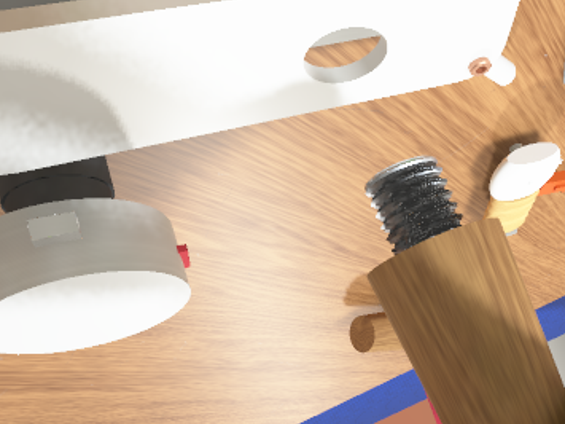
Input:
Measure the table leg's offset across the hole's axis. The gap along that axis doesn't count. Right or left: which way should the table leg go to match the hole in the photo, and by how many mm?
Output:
Left, 2 mm

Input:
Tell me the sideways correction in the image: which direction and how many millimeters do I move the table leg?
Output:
Left, 2 mm

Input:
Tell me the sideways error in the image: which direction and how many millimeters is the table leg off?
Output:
Right, 2 mm

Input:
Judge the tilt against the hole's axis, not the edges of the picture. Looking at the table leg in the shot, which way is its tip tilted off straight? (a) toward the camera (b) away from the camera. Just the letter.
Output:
a

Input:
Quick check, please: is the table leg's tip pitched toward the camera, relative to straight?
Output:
Yes

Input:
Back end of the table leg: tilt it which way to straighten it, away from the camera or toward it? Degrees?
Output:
Toward the camera, 11°

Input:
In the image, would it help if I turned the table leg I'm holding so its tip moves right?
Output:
Yes

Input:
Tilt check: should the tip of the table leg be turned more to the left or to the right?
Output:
right

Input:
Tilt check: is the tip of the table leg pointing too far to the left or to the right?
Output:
left

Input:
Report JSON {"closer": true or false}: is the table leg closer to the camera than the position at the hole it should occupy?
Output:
{"closer": false}

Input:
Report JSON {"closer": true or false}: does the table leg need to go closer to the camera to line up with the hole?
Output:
{"closer": true}

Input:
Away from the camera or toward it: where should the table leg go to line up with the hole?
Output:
Toward it
